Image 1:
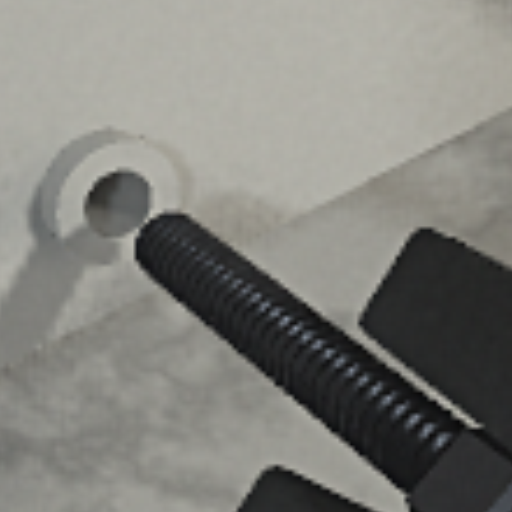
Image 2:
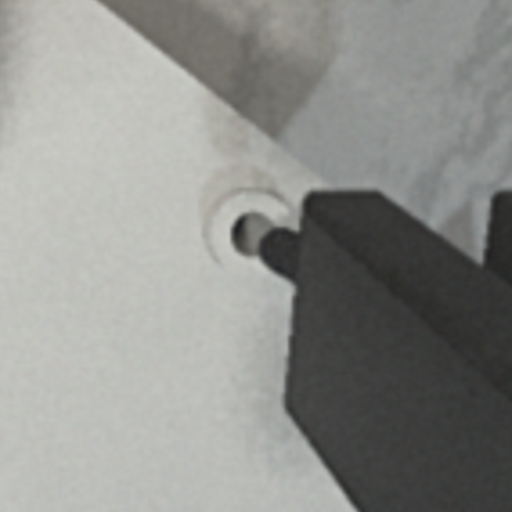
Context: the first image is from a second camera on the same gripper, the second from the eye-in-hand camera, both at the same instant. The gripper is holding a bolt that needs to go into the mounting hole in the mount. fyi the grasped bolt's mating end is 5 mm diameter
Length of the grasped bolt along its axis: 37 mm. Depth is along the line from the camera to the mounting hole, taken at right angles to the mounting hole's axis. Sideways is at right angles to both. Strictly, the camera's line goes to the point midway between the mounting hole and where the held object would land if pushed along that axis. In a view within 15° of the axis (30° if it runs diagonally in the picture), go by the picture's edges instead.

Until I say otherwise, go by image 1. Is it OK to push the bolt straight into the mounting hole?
Yes. It's lined up and straight, so guide it straight in.
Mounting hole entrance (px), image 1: (118, 204)
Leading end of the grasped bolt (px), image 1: (165, 243)
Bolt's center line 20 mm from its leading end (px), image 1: (336, 379)
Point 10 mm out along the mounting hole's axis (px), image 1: (186, 258)
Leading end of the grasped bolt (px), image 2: (279, 248)
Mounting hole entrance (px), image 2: (253, 235)
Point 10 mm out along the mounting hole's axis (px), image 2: (289, 254)
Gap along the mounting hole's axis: 7 mm
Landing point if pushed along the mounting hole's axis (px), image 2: (254, 235)
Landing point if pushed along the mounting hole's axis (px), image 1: (117, 205)
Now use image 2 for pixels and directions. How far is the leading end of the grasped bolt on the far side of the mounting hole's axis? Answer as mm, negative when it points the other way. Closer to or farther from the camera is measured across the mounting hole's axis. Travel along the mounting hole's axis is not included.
0
